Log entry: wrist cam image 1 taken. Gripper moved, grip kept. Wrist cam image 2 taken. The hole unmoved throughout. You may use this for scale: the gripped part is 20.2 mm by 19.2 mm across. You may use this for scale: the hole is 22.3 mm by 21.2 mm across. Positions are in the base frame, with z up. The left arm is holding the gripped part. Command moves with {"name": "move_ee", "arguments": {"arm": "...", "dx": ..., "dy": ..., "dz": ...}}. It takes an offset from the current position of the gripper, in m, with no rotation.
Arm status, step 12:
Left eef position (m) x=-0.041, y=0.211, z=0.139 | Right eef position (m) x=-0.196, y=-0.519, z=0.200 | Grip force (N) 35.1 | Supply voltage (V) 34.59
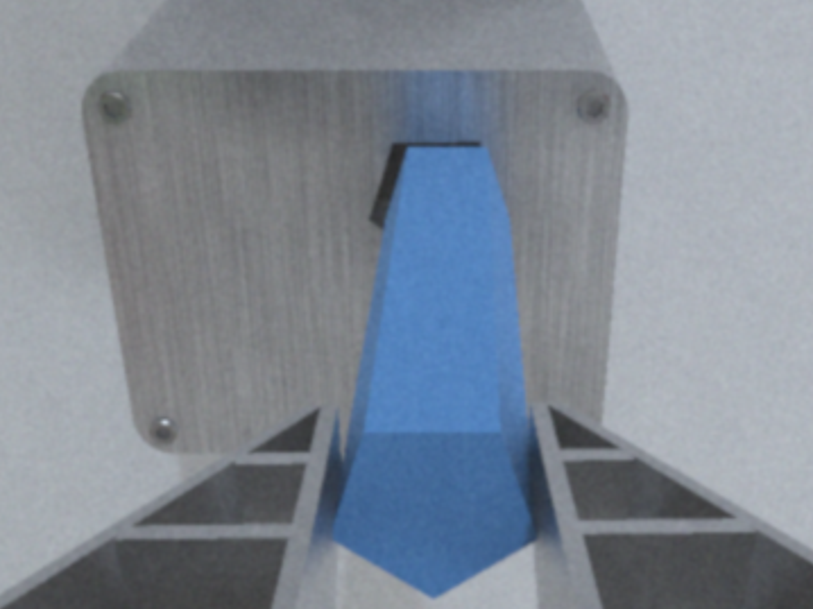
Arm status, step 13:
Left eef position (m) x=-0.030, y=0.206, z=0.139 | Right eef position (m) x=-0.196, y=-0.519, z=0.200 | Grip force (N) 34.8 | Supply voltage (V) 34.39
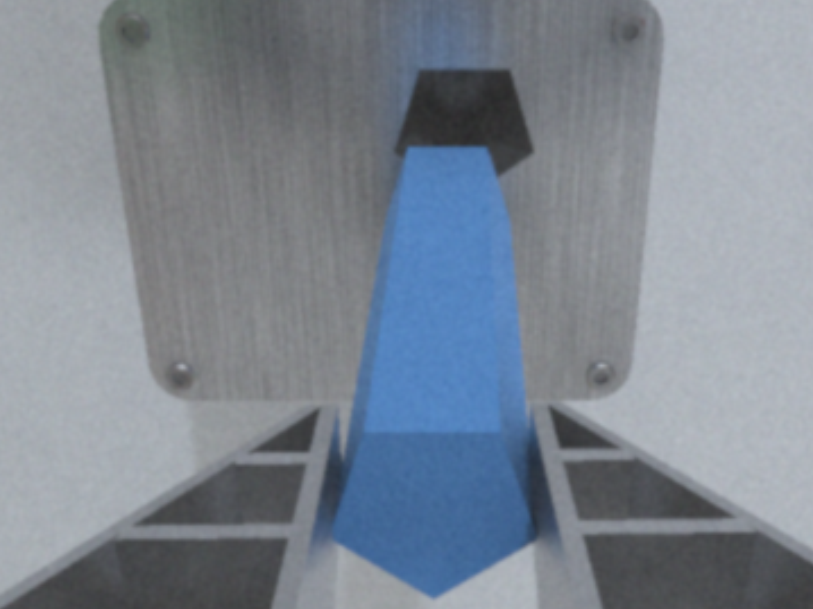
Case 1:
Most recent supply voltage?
34.39 V
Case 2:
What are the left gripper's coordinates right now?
x=-0.030, y=0.206, z=0.139
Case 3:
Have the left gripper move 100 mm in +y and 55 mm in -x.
{"name": "move_ee", "arguments": {"arm": "left", "dx": -0.055, "dy": 0.100, "dz": 0.000}}
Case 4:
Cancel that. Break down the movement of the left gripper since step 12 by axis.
x=0.011, y=-0.005, z=0.000
